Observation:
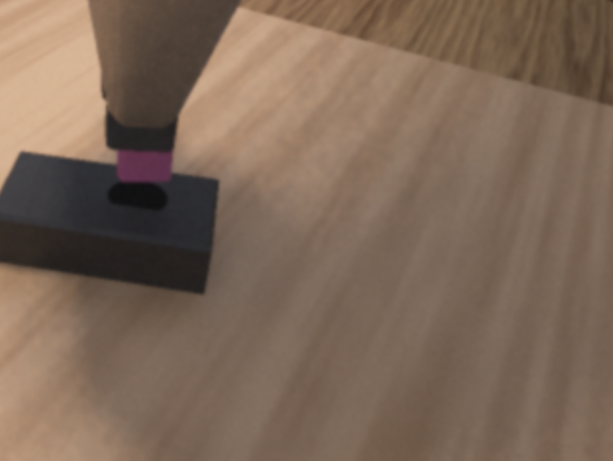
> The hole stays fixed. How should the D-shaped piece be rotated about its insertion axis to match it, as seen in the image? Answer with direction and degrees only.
clockwise 12.4 degrees
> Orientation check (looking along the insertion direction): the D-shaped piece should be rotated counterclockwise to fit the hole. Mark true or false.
False
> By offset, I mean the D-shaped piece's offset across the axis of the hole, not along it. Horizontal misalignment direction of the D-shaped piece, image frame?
right
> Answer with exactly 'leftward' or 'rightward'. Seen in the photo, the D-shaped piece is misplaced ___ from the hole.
rightward
